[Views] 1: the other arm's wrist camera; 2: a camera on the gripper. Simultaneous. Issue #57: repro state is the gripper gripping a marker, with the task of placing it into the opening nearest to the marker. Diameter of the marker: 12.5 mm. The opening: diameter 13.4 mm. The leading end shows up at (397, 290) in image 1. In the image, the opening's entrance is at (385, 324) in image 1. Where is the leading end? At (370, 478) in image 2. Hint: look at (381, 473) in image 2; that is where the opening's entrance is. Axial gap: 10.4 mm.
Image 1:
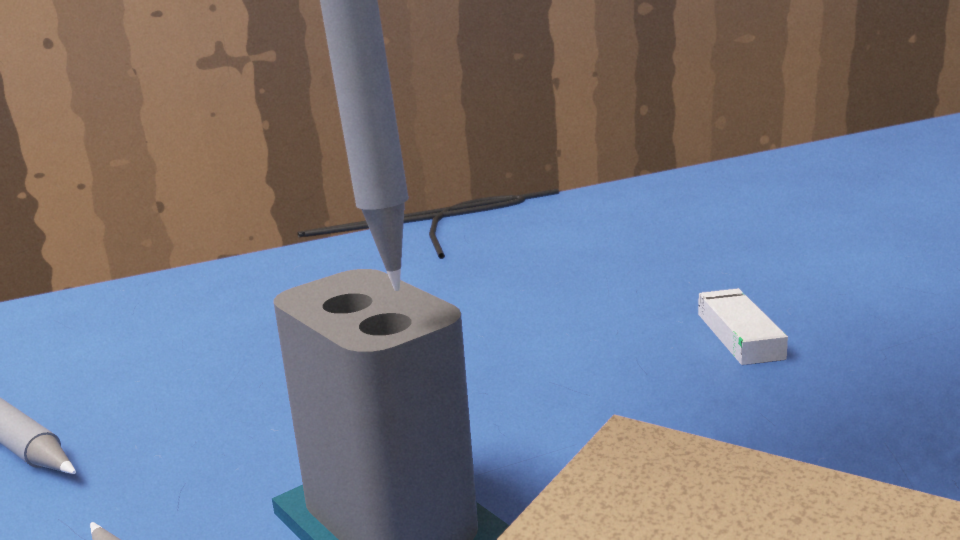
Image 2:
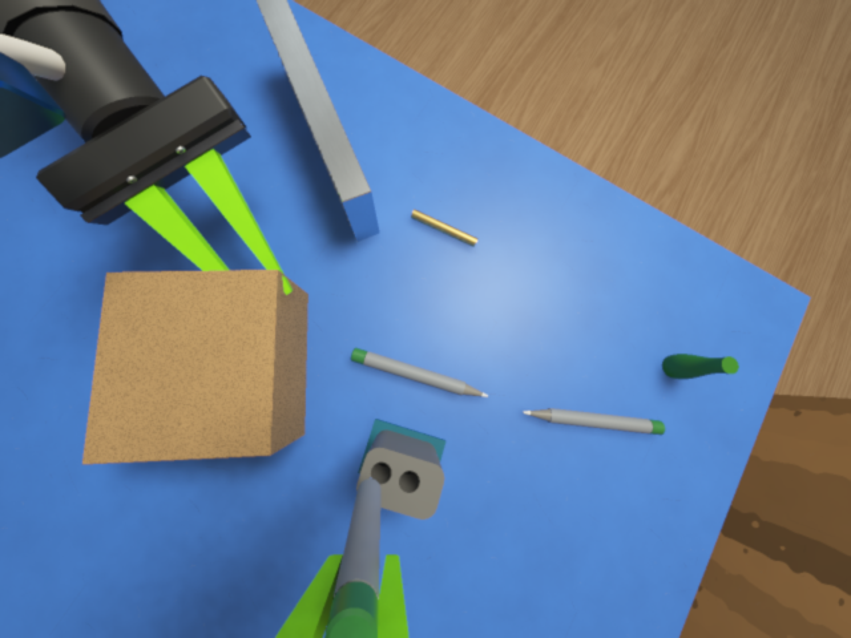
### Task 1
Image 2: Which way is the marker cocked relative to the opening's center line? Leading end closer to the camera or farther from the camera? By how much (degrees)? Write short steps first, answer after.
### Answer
Leading end at (370, 478)
50 mm back along its center line: (366, 512)
If it were straight, that would be at (358, 512)
The difference has a component of 2.9 px closer to the camera
At about 2.4 px/mm, that's 2.9 / 2.4 = 1.2 mm
Its back end leans asin(1.2 / 50) = 1° that way, so its leading end points farther from the camera
So: 1° farther
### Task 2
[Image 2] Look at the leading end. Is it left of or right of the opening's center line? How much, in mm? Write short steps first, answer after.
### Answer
Leading end at (370, 478), opening at (381, 473)
Gap along the axis ≈ 10.4 mm
Pushed straight in, it lands at (372, 472)
Its miss has a component of 8.1 px left
Scale that way ≈ 1.57 px/mm
Offset = 8.1 / 1.57 = 5.2 mm
So: 5.2 mm left
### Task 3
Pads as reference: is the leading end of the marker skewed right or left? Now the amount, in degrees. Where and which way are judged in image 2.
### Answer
7° left
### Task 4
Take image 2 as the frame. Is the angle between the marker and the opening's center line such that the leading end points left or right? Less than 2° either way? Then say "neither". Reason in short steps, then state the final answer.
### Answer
Leading end at (370, 478)
50 mm back along its center line: (366, 512)
If it were straight, that would be at (358, 512)
The difference has a component of 7.5 px right
At about 2.2 px/mm, that's 7.5 / 2.2 = 3.4 mm
Its back end leans asin(3.4 / 50) = 4° that way, so its leading end points left
So: left
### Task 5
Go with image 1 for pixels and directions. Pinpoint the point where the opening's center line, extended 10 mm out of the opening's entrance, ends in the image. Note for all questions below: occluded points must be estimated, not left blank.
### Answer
(381, 287)
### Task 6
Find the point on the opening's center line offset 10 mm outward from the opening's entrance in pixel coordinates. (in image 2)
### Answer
(379, 478)
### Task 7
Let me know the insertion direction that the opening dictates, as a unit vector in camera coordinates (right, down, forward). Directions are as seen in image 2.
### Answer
[-0.05, 0.16, 0.99]
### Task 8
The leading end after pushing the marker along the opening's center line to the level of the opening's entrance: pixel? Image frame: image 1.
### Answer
(401, 328)
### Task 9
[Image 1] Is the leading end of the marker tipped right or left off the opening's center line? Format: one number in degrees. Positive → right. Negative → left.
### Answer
+3
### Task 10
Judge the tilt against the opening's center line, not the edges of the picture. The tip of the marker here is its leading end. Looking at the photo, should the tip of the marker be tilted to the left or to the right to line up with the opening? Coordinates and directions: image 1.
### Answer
To the left.
